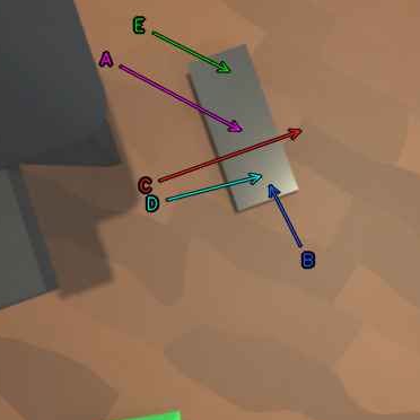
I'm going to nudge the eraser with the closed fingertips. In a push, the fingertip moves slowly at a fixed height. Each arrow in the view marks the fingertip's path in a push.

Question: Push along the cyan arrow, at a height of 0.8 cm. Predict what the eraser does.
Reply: It slides, and turns counterclockwise by about 25° (seen from above).
